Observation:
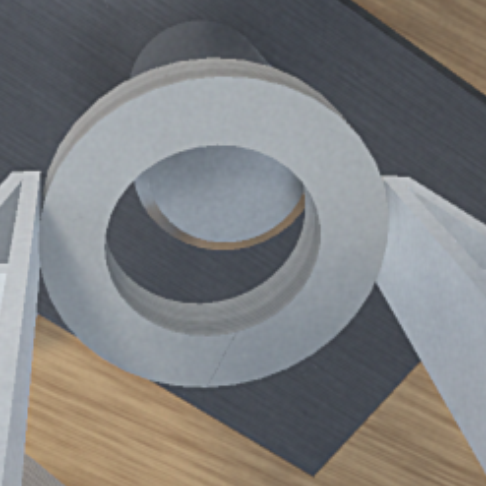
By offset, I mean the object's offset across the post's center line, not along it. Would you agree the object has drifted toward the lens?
No
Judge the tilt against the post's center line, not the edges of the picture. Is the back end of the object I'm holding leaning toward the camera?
No.
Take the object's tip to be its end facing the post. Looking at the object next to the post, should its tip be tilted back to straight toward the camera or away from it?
Its tip should be tilted back away from the camera.
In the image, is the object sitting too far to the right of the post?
No
